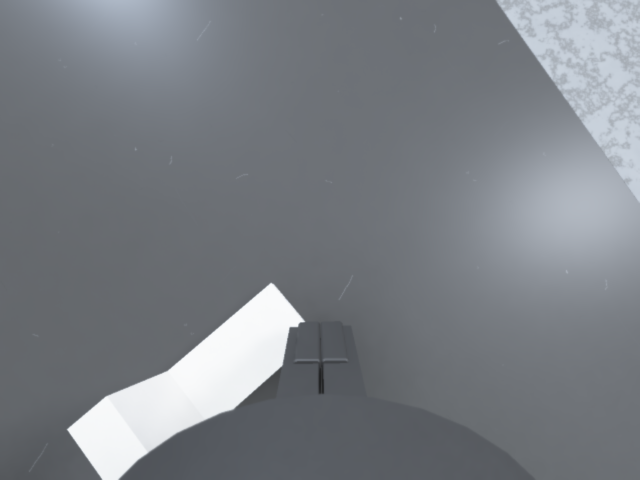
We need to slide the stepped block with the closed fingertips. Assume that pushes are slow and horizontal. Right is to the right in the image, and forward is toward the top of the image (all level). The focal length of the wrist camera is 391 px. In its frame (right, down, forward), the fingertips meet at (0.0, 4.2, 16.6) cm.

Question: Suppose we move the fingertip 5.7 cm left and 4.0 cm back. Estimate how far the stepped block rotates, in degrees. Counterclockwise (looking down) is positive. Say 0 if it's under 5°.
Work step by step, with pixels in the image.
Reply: The push goes from (320, 338) to (179, 437).
In the image, it goes mostly left.
The center of mass is at (196, 391).
The push's line passes below the center of mass.
Pushing left, below the center of mass, turns it clockwise.
Answer: -40

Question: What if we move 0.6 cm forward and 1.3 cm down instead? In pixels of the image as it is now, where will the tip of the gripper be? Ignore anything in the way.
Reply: (320, 323)

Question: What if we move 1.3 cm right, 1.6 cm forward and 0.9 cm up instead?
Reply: (351, 299)
